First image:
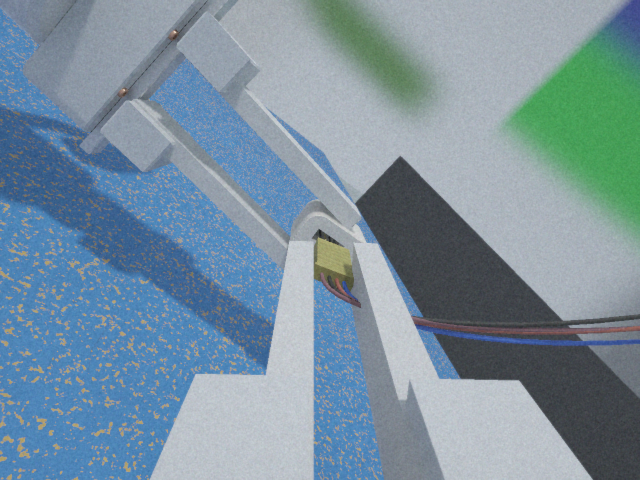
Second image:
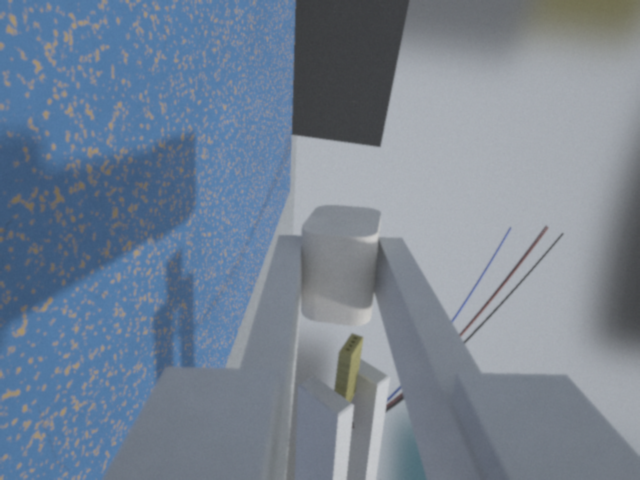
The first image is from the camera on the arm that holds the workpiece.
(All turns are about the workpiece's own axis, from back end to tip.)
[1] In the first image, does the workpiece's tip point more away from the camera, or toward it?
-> Away

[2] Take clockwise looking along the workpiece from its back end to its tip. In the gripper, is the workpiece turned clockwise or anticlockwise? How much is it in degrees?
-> Clockwise, 21°

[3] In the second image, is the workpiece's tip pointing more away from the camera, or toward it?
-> Toward

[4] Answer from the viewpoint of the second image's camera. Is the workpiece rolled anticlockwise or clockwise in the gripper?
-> Anticlockwise
